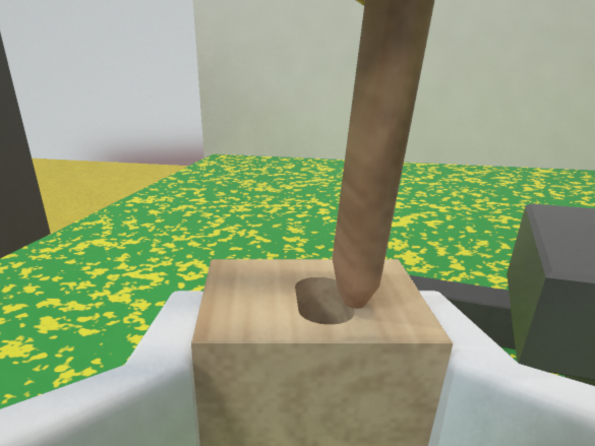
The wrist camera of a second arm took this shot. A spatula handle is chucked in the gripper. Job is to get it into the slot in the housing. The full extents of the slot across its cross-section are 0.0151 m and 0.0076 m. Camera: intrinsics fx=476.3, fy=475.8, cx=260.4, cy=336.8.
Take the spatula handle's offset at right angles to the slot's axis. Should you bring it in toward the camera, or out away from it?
In toward the camera
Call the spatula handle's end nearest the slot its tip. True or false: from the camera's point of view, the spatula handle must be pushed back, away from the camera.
False
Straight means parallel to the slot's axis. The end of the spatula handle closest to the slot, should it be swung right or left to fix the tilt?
It should be swung right.
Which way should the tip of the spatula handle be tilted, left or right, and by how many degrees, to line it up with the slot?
Right, 2 degrees
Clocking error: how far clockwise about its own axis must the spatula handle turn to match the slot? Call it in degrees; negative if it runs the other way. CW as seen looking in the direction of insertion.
5
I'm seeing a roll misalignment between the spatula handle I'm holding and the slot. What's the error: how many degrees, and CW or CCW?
5° CCW
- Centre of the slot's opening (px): (323, 298)
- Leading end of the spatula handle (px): (350, 296)
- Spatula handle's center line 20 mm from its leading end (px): (374, 149)
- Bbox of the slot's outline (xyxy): [294, 277, 354, 324]
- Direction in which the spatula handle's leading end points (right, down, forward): [-0.04, 0.84, 0.54]
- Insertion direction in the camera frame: [0.00, 0.86, 0.52]
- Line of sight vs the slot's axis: 64°
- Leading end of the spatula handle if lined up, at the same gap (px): (323, 296)
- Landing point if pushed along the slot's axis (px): (350, 297)
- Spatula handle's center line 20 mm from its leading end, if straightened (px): (366, 148)
